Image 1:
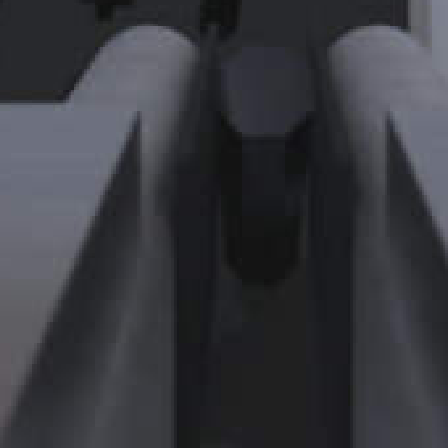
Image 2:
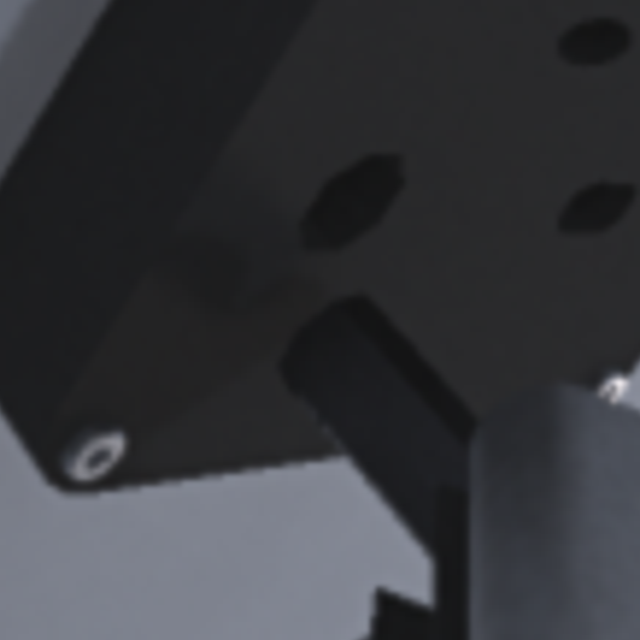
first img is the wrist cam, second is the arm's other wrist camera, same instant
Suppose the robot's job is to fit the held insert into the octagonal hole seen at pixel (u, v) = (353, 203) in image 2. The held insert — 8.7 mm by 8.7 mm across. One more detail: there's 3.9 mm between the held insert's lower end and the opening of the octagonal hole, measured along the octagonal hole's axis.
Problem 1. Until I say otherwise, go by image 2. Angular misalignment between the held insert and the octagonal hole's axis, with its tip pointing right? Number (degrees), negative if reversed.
-1

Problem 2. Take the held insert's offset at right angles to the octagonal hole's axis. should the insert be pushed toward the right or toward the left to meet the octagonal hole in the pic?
toward the right

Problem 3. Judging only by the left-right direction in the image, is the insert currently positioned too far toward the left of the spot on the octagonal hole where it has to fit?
Yes

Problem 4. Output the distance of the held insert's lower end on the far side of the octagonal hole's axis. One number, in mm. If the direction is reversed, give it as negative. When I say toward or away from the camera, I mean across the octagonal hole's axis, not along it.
6.2

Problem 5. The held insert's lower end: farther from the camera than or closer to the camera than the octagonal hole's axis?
farther
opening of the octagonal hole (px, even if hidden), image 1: [177, 258]
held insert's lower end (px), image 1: [260, 246]
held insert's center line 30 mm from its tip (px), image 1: [263, 131]
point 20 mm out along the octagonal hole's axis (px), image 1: [165, 199]
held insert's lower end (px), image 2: [325, 339]
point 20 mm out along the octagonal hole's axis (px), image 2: [512, 386]
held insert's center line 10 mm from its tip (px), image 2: [404, 430]
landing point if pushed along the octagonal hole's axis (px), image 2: [298, 304]
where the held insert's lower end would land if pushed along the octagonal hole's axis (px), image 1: [260, 256]
